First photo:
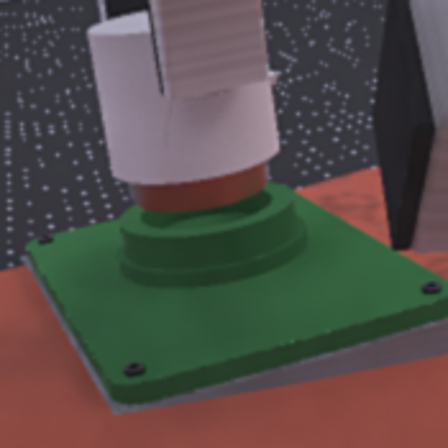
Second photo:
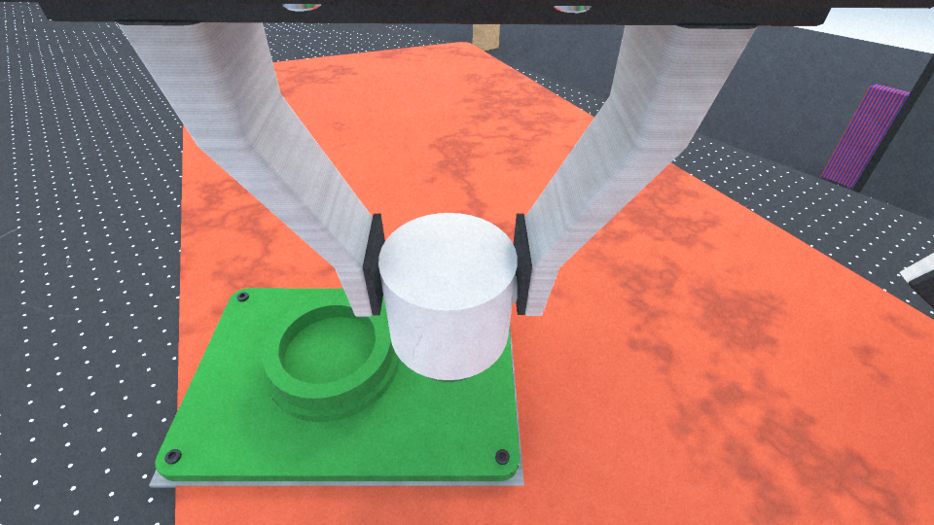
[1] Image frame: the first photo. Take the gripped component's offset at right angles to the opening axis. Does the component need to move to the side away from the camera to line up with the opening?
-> Yes
